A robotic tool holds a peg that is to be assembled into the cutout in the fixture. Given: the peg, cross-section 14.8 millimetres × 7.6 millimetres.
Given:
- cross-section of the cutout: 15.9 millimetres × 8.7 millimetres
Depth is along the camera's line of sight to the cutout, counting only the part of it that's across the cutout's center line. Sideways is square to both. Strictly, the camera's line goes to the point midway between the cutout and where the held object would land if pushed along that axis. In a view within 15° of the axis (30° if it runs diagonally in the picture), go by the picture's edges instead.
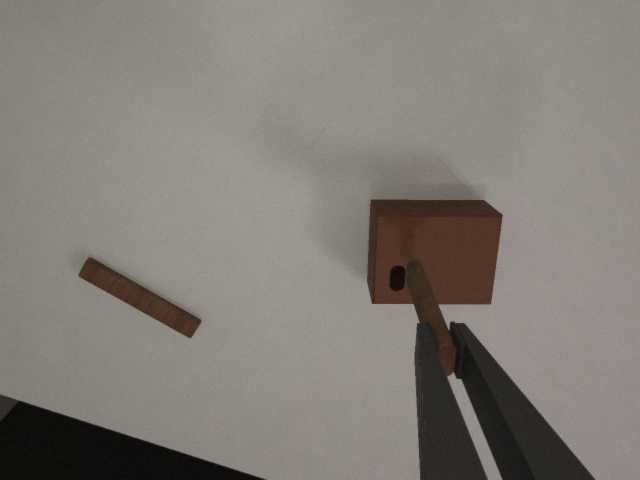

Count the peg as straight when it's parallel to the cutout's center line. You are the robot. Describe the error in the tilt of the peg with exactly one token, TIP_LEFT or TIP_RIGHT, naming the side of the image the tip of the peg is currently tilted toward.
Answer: TIP_RIGHT
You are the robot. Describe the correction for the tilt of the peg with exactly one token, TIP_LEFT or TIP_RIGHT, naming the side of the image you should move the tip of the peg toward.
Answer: TIP_LEFT
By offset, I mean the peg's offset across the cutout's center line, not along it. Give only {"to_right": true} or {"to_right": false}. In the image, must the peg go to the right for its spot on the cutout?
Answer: {"to_right": false}
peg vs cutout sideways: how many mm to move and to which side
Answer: 9.4 mm, left
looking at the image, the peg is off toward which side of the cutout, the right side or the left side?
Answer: the right side
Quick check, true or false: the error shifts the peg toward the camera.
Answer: True
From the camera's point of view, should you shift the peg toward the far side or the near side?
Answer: The far side
